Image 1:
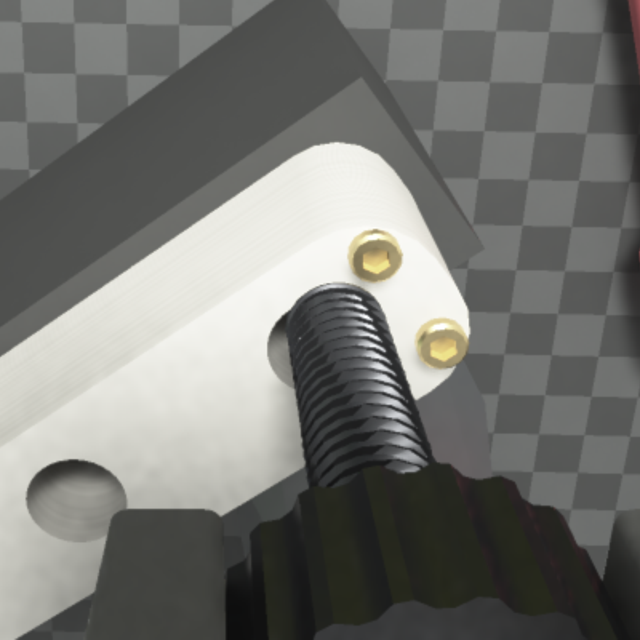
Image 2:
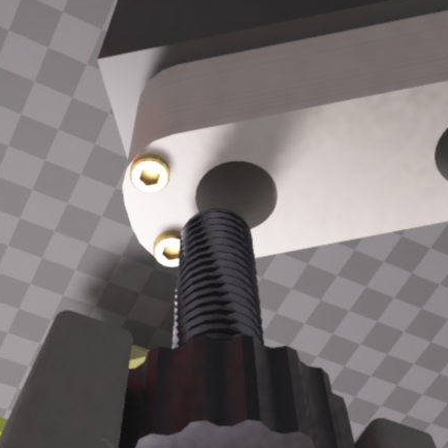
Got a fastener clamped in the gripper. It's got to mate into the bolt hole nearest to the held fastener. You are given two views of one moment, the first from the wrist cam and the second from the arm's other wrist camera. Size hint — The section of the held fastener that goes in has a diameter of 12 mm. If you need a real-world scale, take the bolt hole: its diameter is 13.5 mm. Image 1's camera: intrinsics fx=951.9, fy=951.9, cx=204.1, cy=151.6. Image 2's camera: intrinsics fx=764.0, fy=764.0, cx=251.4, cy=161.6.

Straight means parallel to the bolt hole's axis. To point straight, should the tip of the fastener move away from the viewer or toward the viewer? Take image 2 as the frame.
toward
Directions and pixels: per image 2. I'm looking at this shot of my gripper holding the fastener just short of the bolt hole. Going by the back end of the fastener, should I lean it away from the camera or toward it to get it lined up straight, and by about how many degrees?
Away from the camera, 2.0°
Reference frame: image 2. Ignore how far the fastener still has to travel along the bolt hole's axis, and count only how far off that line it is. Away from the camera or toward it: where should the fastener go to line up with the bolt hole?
Toward it
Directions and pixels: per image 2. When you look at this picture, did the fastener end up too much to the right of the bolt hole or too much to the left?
left
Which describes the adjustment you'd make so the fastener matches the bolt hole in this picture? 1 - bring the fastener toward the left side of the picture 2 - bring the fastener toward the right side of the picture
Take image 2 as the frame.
2
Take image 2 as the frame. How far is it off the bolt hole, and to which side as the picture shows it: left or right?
3.7 mm to the left
